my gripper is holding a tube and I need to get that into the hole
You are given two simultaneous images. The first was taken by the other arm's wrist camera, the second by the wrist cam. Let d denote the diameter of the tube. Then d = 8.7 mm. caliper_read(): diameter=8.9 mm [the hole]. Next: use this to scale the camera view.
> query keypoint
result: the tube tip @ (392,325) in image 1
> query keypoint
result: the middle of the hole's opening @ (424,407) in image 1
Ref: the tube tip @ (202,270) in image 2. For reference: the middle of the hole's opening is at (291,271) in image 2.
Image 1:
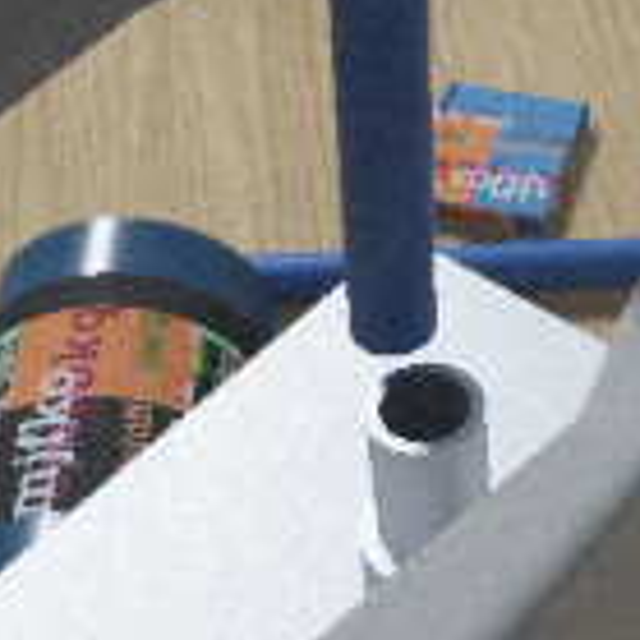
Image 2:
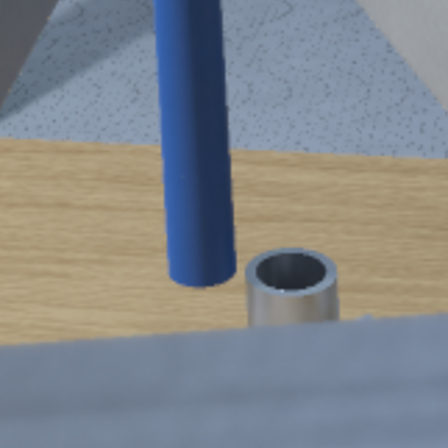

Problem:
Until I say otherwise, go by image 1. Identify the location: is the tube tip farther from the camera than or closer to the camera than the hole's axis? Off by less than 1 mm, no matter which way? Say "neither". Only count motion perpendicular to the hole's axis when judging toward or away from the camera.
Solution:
farther

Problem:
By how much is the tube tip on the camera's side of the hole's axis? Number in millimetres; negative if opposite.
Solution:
-11

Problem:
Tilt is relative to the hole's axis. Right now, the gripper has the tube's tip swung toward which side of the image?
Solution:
Left

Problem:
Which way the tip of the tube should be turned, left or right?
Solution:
It should be turned to the right.

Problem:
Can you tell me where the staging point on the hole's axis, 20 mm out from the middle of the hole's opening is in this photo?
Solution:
(411,261)

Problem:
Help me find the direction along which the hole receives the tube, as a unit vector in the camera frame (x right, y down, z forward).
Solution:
[-0.08, 0.73, 0.68]

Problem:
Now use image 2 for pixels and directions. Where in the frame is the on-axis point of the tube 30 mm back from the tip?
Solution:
(189,29)

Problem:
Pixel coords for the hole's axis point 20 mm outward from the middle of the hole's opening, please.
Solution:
(282,111)

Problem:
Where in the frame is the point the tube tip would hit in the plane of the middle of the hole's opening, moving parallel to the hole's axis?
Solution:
(202,272)

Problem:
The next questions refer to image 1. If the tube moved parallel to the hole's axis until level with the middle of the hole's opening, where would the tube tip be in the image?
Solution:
(393,327)
